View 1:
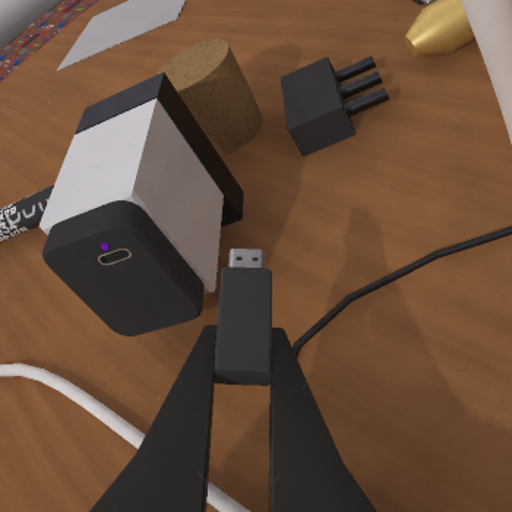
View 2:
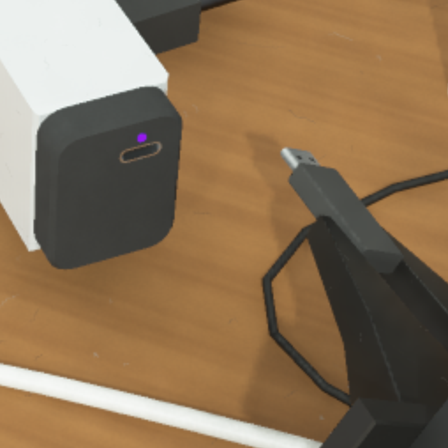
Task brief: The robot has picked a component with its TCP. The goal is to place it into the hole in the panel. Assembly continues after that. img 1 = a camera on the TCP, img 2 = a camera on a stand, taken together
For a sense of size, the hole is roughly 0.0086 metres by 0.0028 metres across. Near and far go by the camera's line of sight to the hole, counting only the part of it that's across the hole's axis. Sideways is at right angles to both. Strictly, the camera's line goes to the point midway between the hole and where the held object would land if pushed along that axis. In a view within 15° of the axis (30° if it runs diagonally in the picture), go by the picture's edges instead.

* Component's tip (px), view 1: [247, 252]
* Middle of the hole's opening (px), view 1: [114, 256]
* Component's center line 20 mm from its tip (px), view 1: [244, 321]
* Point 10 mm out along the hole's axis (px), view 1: [107, 287]
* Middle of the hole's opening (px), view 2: [140, 152]
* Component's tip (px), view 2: [295, 153]
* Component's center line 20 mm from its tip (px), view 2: [342, 215]
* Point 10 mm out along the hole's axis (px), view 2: [161, 183]
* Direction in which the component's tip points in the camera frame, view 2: [-0.30, -0.60, 0.74]
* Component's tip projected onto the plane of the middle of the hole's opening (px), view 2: [282, 136]
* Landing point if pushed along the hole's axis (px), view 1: [248, 235]
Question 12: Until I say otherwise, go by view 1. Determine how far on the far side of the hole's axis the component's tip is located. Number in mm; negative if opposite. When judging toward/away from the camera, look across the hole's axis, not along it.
-15
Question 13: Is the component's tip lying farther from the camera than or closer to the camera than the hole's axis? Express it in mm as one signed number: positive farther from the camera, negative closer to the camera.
-15
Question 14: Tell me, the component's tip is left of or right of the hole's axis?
Right
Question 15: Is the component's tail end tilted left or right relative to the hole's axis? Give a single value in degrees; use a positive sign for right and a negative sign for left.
0
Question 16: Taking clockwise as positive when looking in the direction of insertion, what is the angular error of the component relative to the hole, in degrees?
29°
